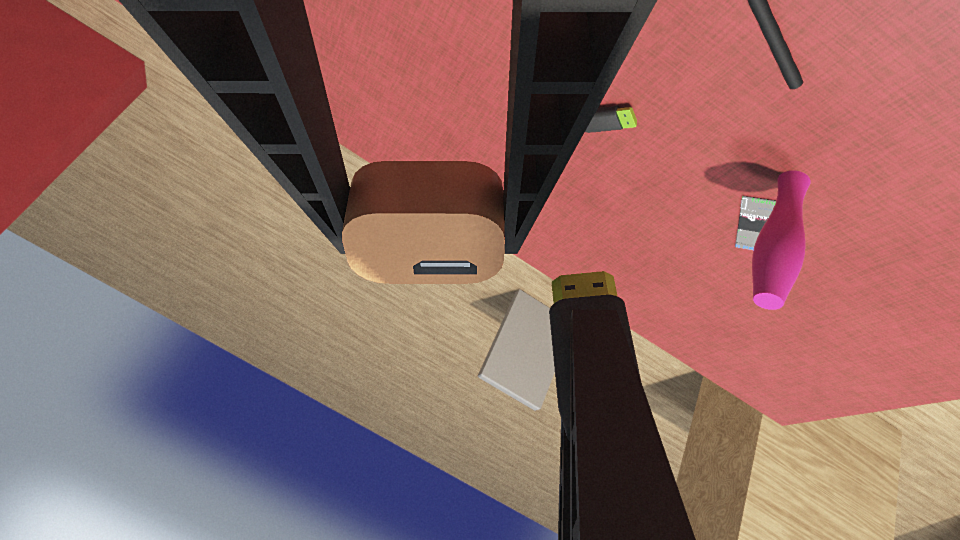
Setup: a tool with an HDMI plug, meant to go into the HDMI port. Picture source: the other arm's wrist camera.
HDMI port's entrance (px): (445, 267)
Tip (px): (582, 279)
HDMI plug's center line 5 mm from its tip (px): (584, 295)
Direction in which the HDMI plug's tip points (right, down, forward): [0.00, -0.70, 0.71]
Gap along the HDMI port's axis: 2.2 mm
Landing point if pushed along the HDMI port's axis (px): (581, 271)
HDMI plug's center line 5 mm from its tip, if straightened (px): (584, 297)
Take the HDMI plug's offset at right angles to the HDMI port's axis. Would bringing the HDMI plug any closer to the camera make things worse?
No
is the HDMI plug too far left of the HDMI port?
no
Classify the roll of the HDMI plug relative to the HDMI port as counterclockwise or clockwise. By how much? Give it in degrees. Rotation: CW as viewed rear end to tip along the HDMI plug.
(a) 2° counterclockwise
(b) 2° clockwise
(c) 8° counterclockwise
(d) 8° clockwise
c
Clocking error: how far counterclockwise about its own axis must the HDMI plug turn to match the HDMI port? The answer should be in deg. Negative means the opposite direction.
-8
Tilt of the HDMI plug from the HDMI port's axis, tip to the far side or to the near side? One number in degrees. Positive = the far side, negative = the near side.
+6
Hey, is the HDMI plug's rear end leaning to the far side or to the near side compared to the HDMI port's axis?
Near side
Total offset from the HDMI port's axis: 31.2 mm
